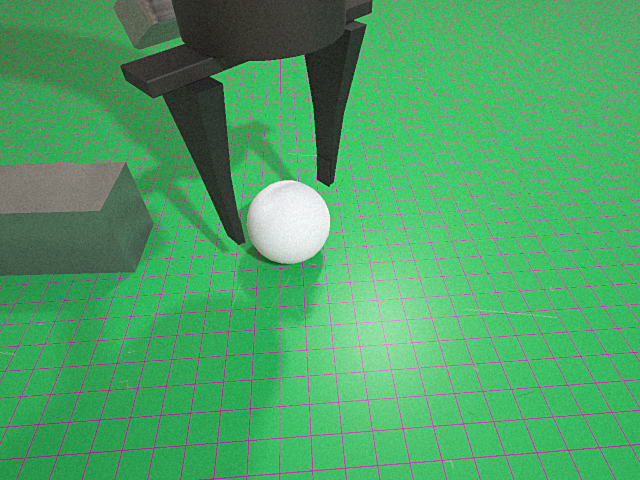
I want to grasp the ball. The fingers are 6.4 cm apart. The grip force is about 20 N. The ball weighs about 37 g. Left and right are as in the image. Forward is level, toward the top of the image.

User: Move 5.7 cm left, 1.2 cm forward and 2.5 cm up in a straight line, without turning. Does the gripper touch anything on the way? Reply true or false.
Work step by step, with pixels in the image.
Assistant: Path of the gripper's tip: [284, 209] to [179, 163]
Height above the table: 3.4 cm to 5.8 cm
Nothing is in the way.
Answer: false
